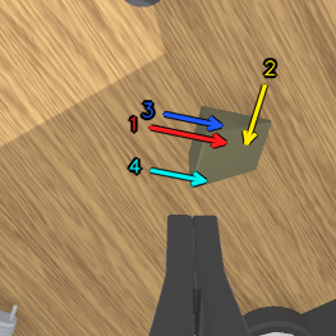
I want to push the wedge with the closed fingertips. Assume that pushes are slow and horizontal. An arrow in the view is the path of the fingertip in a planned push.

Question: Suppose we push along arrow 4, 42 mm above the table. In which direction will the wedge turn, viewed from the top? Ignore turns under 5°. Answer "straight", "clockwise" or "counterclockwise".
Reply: counterclockwise
